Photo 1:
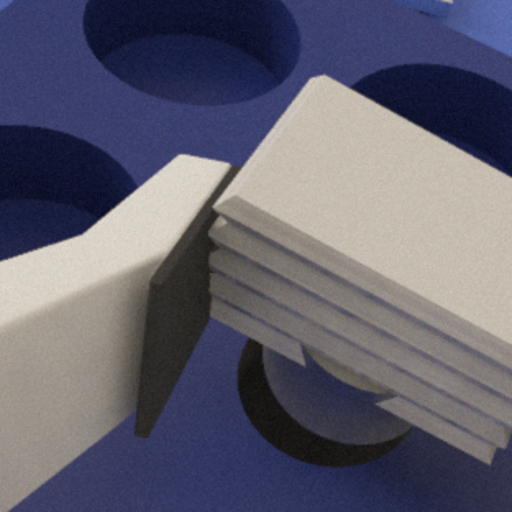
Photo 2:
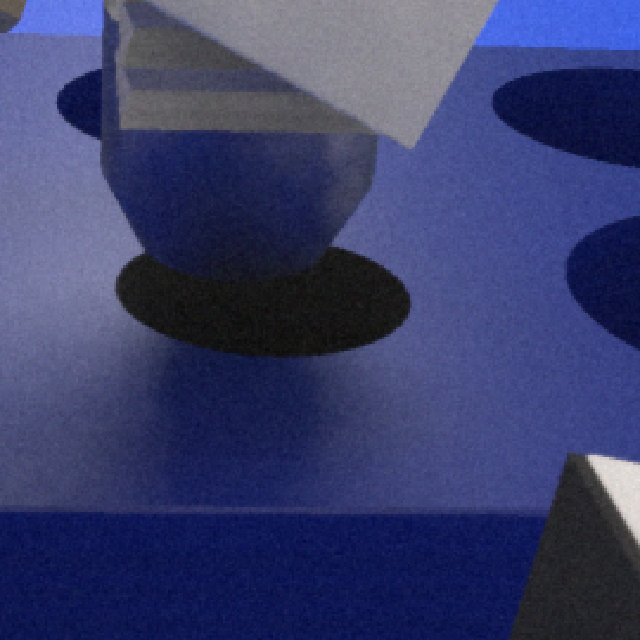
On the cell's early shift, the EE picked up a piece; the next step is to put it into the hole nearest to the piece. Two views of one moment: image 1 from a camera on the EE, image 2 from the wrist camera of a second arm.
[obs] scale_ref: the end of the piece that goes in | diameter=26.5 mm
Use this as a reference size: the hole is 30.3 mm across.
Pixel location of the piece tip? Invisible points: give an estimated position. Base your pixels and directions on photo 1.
(340, 381)

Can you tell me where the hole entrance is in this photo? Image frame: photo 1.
(332, 378)

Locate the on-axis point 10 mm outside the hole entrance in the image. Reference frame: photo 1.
(344, 347)

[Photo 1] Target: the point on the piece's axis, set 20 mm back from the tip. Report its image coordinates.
(376, 317)

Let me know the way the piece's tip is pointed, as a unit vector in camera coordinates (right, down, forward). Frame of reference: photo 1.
[-0.35, 0.55, 0.76]

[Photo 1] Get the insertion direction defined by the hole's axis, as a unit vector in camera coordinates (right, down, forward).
[-0.28, 0.59, 0.76]

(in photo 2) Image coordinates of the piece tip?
(232, 235)

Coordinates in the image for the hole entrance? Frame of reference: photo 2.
(262, 290)

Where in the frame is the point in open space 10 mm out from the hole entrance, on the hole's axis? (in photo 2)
(269, 199)

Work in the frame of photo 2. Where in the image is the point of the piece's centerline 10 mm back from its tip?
(238, 142)

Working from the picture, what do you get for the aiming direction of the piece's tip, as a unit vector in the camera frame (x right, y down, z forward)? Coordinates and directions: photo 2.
[-0.05, 0.84, 0.55]

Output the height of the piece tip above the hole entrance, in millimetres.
6.8

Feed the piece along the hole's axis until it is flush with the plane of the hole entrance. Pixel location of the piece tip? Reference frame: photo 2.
(228, 297)

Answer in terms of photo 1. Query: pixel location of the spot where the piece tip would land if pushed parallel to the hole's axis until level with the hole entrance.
(333, 401)

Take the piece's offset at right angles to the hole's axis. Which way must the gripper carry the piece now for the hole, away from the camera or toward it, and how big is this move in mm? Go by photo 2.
Away from the camera, 2.2 mm.

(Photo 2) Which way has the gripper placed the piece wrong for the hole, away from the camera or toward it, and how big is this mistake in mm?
Toward the camera, 2.2 mm.

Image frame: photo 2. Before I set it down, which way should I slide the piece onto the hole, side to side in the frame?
Right

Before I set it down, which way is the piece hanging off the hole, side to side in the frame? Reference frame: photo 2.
Left

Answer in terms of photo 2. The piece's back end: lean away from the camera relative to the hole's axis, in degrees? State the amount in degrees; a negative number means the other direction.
-4

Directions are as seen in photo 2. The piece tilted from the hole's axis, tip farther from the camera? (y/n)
Yes

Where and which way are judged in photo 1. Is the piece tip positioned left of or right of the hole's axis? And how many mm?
1.3 mm right

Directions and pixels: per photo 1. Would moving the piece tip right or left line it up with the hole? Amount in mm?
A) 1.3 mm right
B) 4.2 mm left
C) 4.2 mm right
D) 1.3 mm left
D
